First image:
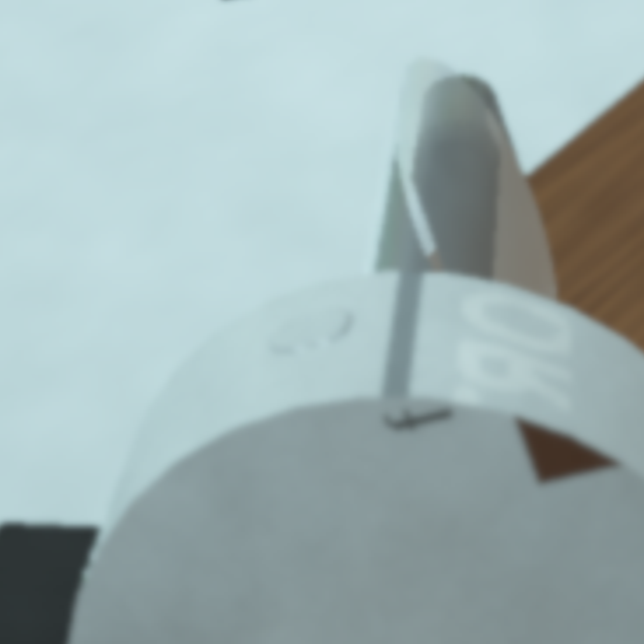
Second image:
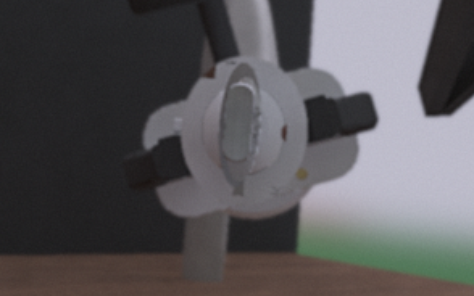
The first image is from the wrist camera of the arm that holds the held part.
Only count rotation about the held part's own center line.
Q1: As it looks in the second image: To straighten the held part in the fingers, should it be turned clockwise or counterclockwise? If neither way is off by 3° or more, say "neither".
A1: Counterclockwise
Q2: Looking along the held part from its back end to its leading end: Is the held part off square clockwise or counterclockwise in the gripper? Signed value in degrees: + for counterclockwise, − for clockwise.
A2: 20
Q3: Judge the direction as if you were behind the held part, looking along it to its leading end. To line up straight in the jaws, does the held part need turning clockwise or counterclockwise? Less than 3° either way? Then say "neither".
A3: Clockwise
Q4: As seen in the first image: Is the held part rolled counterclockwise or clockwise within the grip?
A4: Counterclockwise
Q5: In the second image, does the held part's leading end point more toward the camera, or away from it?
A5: Toward
